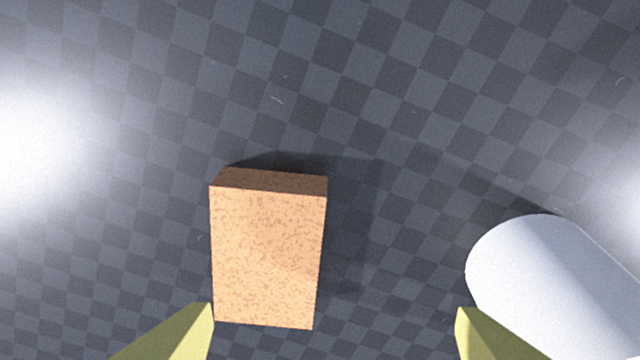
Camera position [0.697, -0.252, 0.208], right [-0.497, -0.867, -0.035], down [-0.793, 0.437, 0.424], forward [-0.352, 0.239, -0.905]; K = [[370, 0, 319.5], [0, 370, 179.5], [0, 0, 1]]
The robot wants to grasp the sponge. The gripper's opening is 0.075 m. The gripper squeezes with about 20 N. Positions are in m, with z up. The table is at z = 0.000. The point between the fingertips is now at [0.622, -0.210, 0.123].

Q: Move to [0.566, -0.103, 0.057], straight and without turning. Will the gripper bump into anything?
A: No

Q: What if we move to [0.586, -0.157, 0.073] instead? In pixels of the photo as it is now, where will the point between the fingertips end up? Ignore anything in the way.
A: [274, 325]

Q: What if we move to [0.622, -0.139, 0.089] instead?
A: [190, 313]

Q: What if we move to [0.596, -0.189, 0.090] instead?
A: [320, 315]

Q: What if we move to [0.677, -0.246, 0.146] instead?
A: [358, 138]

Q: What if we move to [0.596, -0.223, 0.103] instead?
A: [398, 311]

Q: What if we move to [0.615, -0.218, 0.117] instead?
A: [363, 308]

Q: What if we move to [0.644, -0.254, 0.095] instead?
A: [419, 161]
